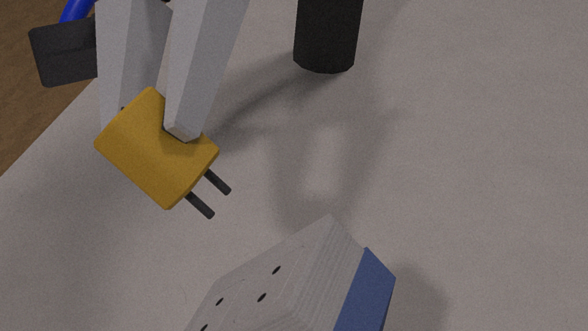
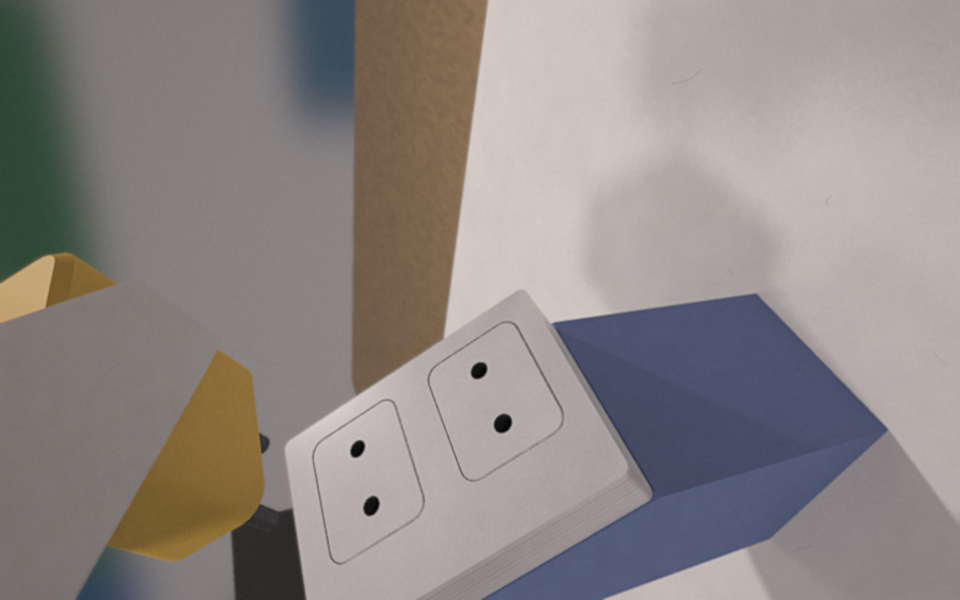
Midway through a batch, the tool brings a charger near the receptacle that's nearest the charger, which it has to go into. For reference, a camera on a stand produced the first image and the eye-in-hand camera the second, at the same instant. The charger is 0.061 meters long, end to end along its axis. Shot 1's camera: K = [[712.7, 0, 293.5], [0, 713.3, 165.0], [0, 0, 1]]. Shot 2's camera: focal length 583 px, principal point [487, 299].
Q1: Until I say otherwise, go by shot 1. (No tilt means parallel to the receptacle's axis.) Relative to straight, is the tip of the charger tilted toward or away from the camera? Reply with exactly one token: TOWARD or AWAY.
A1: TOWARD
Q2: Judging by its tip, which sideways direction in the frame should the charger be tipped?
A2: Left
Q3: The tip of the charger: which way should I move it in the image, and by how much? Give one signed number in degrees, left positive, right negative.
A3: 3°
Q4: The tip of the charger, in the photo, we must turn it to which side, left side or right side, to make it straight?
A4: left
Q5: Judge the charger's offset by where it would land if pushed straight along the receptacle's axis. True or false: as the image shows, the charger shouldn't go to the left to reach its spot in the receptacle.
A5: False
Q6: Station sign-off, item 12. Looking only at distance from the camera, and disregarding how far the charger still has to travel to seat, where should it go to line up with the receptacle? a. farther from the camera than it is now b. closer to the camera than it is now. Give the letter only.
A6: b
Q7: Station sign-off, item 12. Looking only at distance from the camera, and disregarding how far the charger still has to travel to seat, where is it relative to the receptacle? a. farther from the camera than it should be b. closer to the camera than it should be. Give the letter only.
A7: a
